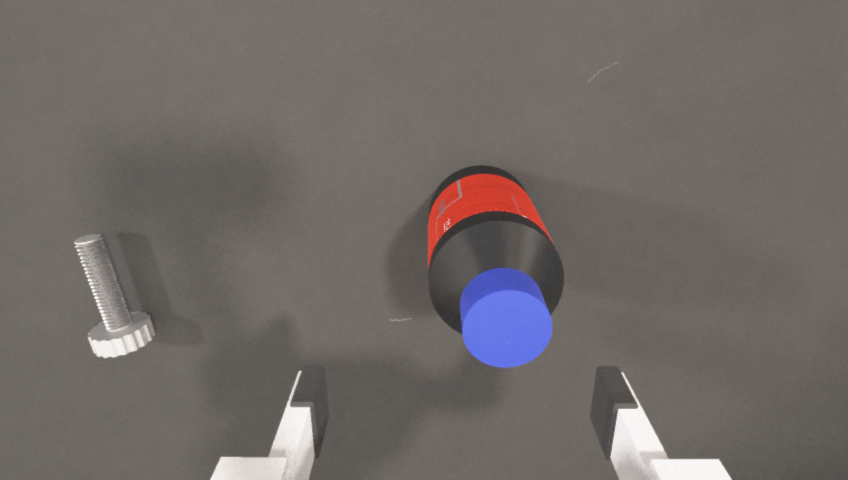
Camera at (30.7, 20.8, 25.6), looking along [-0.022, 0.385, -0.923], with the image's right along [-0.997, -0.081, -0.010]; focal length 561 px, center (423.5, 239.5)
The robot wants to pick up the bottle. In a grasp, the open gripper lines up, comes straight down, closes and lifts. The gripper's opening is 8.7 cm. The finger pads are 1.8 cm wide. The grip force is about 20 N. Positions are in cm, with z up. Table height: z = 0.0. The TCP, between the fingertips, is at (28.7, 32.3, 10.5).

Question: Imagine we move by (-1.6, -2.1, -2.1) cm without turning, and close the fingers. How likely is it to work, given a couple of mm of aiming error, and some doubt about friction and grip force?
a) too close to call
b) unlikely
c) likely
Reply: c

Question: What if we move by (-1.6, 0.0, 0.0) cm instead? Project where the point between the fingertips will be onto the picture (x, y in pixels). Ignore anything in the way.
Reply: (508, 395)

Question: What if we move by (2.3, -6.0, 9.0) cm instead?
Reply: (372, 441)
